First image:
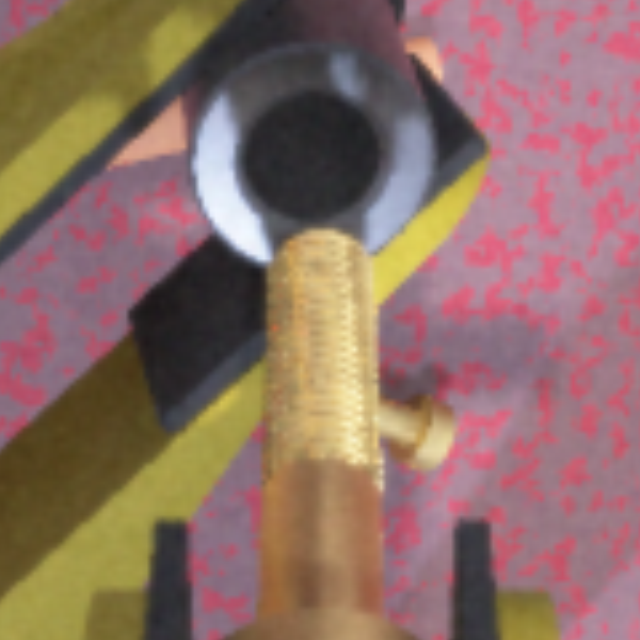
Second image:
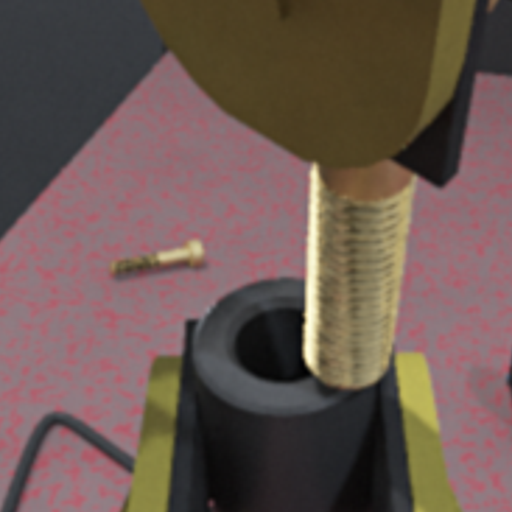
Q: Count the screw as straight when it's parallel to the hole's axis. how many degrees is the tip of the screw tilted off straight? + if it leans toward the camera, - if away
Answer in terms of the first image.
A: +6°
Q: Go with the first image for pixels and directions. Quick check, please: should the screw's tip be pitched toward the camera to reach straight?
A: No
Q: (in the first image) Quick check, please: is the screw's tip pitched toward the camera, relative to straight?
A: Yes
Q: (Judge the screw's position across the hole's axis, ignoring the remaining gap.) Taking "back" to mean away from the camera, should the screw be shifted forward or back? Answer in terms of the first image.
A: forward
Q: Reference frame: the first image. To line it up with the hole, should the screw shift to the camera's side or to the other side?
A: the camera's side
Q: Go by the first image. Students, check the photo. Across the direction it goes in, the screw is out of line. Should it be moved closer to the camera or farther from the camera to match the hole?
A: Closer
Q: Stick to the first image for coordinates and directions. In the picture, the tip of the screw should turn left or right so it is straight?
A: left
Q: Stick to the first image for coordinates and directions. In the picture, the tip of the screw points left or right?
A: right
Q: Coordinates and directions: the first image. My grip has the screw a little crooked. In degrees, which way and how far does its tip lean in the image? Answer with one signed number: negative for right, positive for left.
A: -7°
